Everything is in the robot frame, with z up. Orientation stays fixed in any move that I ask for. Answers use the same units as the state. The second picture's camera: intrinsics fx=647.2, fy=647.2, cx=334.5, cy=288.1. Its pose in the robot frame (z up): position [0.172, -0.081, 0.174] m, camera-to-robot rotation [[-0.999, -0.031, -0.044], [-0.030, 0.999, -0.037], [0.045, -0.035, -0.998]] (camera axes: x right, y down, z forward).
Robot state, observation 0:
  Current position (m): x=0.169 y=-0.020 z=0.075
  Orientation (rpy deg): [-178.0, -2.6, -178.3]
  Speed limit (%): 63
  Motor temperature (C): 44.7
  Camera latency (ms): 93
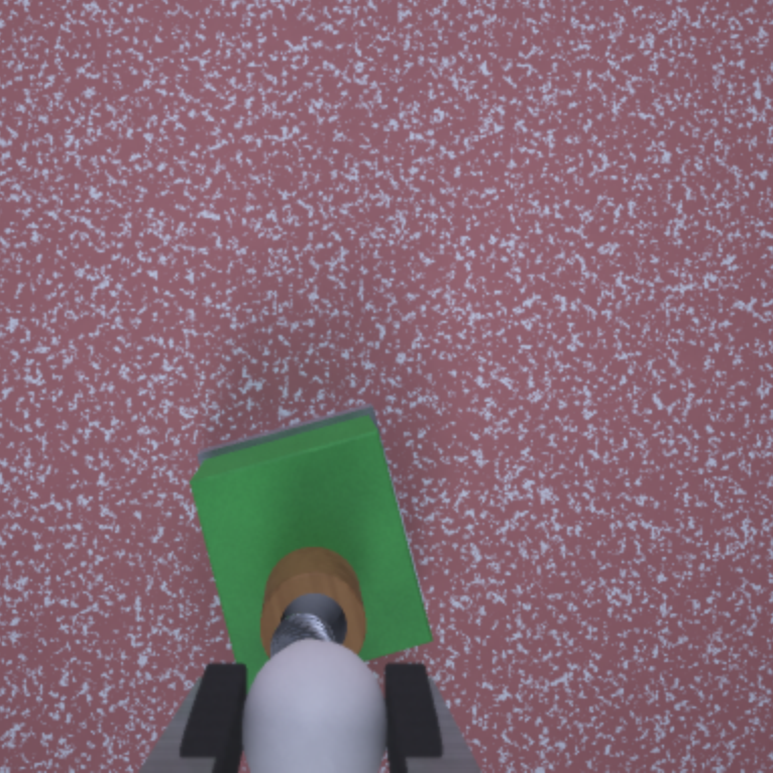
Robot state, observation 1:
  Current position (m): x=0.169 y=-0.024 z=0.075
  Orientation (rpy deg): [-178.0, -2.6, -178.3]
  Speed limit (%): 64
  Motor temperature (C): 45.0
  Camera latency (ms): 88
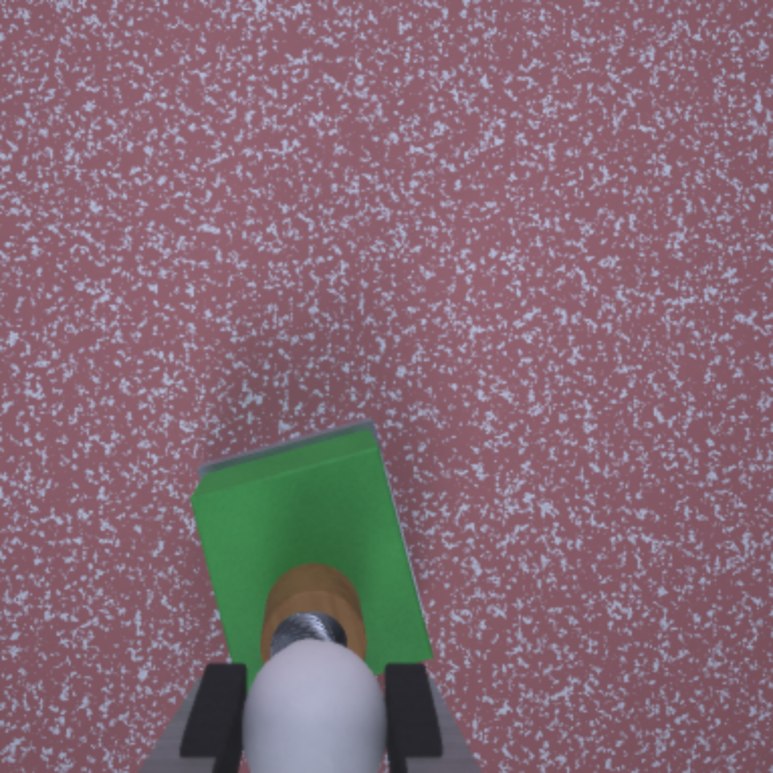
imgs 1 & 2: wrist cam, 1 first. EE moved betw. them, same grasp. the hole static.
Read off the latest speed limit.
64%
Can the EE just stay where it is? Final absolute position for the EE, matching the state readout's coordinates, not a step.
x=0.169 y=-0.024 z=0.075
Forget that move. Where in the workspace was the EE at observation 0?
x=0.169 y=-0.020 z=0.075
